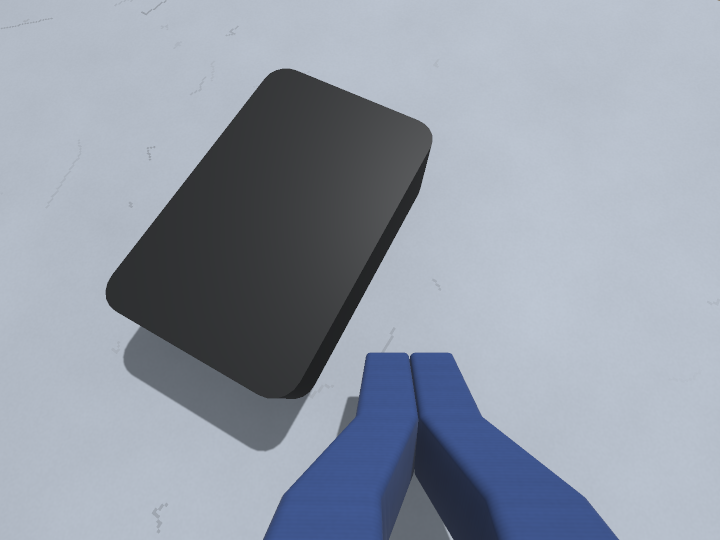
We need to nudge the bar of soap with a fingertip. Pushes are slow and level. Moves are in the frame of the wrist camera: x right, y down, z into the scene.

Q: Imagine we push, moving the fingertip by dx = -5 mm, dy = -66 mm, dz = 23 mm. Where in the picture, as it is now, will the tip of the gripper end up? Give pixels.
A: [380, 139]

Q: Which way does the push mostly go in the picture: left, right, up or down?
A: up

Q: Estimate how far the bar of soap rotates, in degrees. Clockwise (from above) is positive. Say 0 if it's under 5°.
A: -18

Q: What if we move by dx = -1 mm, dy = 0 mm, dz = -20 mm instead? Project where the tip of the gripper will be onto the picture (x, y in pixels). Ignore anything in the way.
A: [414, 415]
